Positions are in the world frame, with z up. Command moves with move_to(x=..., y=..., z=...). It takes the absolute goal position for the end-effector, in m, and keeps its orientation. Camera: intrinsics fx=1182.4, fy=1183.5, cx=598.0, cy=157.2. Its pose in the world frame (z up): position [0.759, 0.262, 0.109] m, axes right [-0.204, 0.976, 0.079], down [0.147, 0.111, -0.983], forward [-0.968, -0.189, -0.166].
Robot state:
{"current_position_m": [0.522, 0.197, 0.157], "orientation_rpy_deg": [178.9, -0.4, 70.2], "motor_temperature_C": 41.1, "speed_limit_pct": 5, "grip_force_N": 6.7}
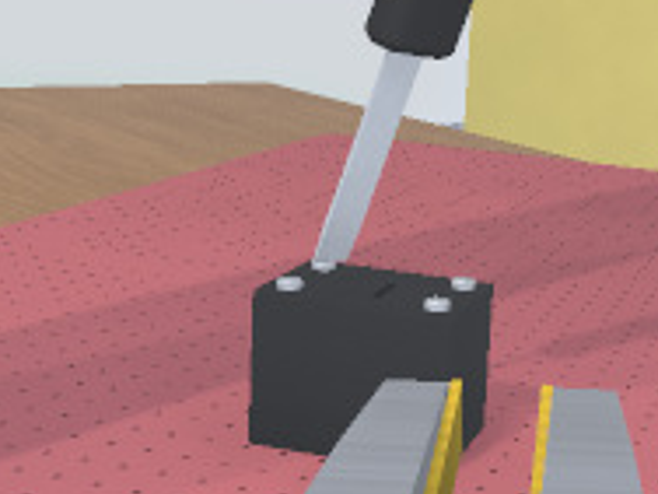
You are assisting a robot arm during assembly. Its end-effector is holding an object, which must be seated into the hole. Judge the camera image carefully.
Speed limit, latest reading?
5%
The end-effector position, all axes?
[0.522, 0.197, 0.157]
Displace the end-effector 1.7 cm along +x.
move_to(x=0.539, y=0.197, z=0.157)
